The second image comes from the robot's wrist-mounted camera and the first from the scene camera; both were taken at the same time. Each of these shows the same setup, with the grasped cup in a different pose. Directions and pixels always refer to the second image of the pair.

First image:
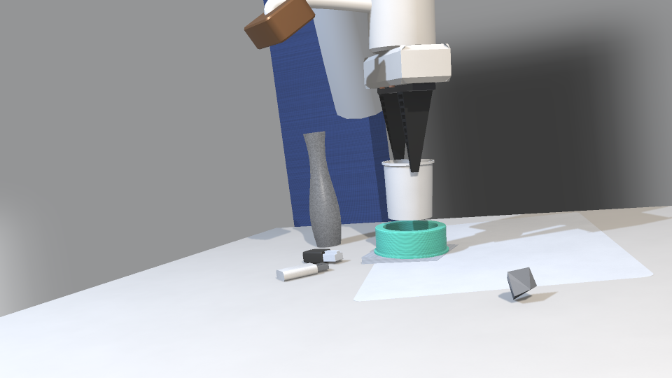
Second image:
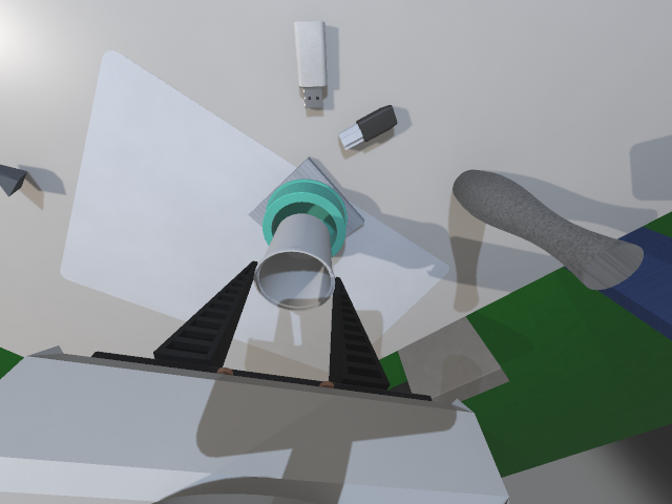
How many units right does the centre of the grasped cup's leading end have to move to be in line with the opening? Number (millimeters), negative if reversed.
0
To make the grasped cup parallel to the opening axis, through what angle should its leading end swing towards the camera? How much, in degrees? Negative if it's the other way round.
0

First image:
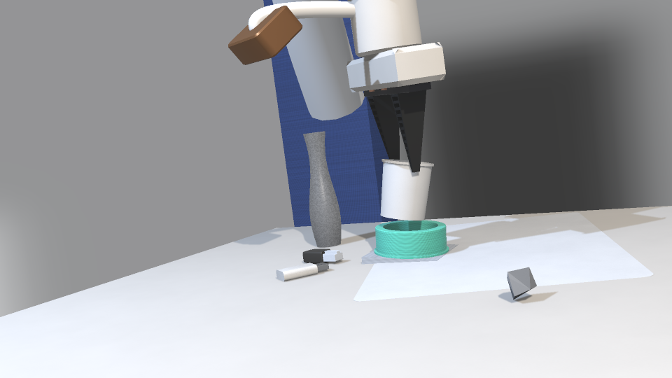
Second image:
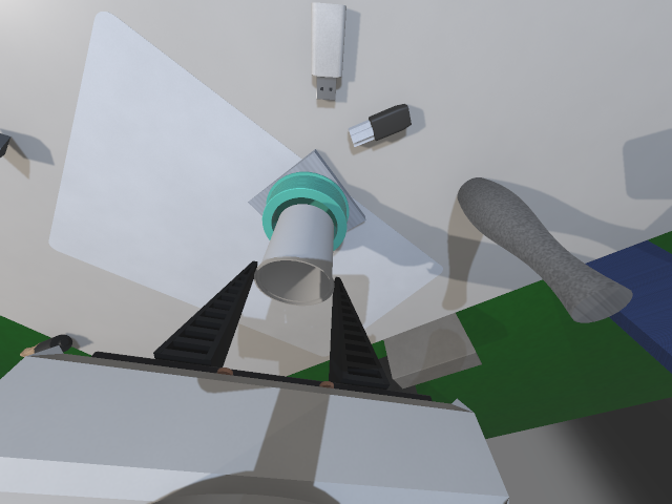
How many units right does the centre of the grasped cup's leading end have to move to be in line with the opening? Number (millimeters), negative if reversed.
-1
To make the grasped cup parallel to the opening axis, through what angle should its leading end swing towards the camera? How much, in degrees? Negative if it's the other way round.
-8

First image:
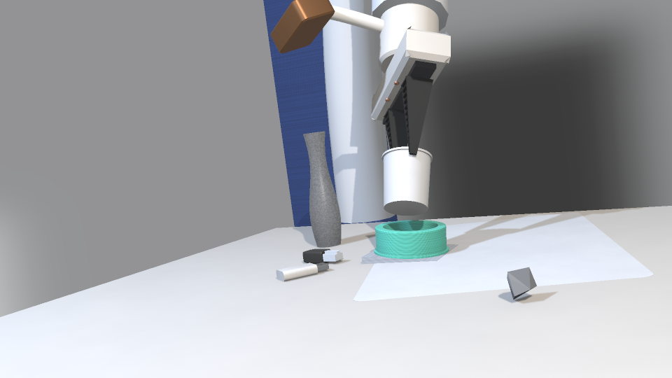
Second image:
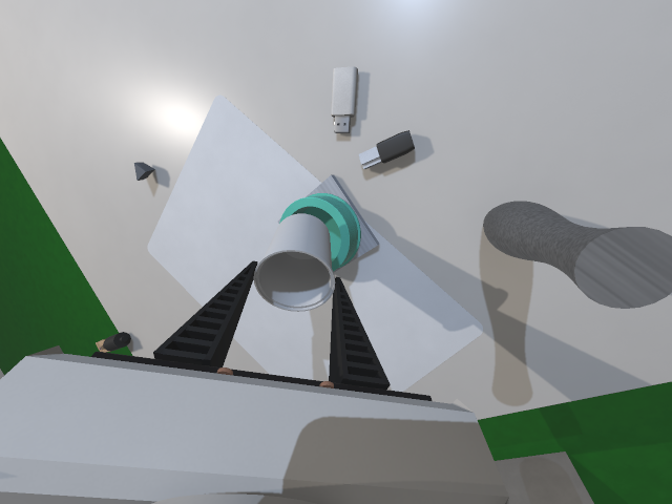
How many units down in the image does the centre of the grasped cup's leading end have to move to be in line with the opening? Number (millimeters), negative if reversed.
3
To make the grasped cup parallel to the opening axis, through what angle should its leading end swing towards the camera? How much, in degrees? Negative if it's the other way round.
13
